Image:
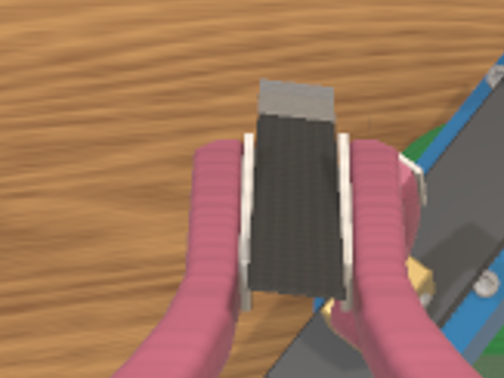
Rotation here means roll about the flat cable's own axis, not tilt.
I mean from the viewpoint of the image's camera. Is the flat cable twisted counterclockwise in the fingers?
no
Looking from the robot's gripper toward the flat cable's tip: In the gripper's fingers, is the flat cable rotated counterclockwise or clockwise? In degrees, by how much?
7° clockwise
